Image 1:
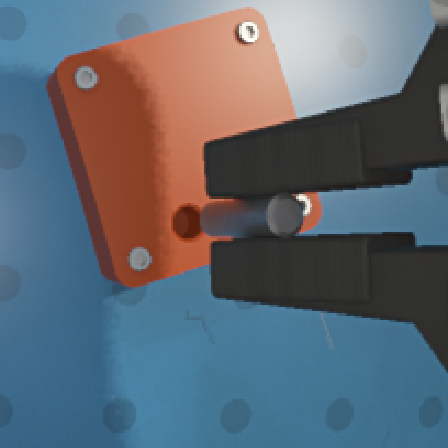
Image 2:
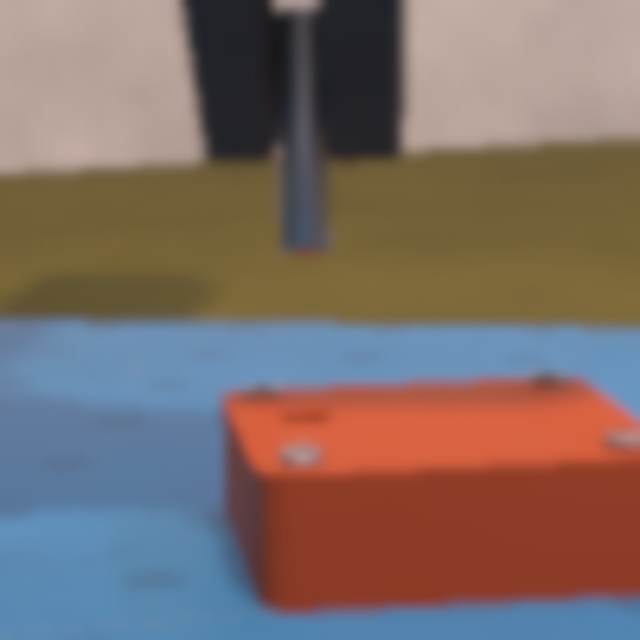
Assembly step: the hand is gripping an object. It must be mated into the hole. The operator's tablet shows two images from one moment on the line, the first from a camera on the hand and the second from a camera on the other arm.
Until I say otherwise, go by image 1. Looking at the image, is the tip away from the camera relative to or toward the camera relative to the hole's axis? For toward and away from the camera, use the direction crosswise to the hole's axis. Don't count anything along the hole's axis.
toward
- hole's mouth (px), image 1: (189, 223)
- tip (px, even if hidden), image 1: (214, 219)
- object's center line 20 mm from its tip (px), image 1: (257, 217)
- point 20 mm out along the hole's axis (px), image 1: (222, 222)
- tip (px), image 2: (306, 251)
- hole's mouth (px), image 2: (304, 415)
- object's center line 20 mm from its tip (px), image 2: (302, 95)
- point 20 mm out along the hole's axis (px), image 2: (299, 258)
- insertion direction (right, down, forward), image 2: [0.03, 1.00, 0.03]
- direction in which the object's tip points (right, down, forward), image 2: [0.02, 1.00, 0.04]
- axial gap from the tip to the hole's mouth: 20.6 mm
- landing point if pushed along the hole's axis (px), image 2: (311, 412)
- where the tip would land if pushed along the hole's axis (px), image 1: (180, 220)
